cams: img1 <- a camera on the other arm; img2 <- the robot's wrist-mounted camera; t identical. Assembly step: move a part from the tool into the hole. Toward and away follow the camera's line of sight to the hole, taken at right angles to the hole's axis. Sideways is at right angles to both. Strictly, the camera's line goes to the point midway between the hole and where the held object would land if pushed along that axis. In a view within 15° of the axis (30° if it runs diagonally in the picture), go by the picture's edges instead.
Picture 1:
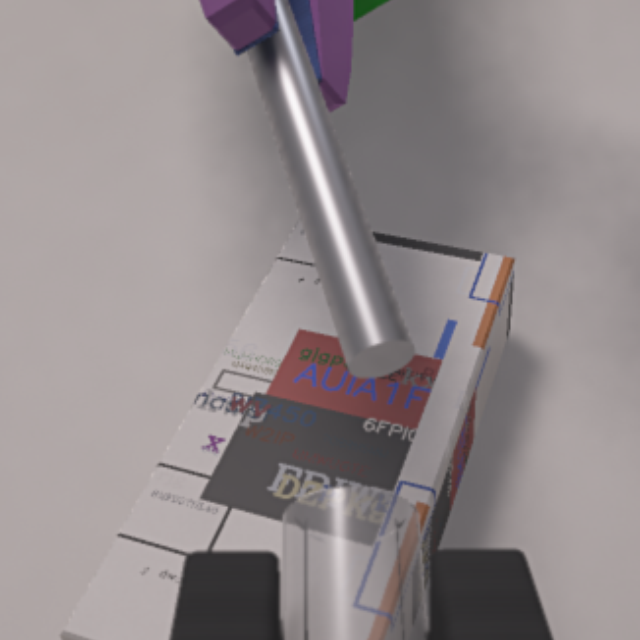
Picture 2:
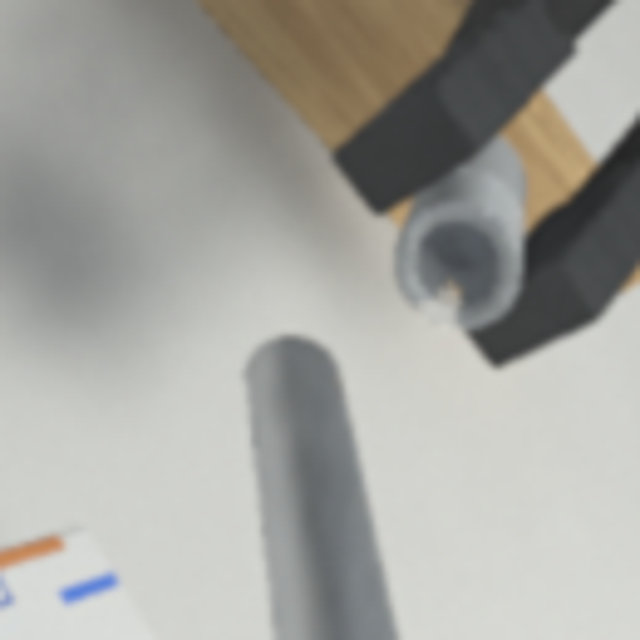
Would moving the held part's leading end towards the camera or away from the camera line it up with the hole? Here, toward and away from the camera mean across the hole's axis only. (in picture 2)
towards
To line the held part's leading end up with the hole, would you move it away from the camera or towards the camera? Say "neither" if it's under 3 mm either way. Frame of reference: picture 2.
towards
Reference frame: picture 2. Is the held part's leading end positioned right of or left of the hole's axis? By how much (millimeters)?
left, 11.2 mm
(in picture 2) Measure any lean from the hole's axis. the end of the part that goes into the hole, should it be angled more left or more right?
right
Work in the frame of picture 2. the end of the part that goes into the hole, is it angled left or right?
left
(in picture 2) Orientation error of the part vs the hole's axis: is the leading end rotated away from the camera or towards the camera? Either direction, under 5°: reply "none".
none
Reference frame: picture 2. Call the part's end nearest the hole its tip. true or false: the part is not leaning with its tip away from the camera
true
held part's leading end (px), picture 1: (381, 359)
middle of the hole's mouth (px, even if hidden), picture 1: (350, 516)
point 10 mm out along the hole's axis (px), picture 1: (347, 431)
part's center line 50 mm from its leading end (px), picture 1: (287, 83)
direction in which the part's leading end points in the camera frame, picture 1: [0.25, 0.79, -0.57]
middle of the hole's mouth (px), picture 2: (457, 267)
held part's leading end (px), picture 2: (293, 379)
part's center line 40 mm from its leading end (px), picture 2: (335, 628)
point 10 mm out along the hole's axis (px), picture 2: (452, 291)
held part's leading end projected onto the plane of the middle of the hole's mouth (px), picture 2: (332, 300)
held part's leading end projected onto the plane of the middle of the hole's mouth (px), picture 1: (393, 571)
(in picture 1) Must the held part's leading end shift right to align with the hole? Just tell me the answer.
no
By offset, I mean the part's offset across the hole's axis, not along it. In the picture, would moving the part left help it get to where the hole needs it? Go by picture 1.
Yes
